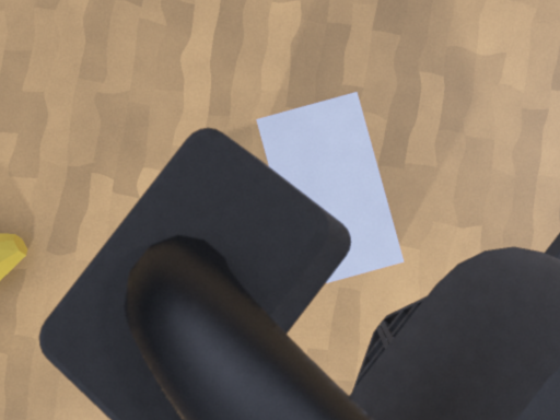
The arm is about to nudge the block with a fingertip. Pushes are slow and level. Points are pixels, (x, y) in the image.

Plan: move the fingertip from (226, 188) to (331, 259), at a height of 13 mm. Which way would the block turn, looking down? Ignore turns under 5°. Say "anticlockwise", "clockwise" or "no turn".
anticlockwise
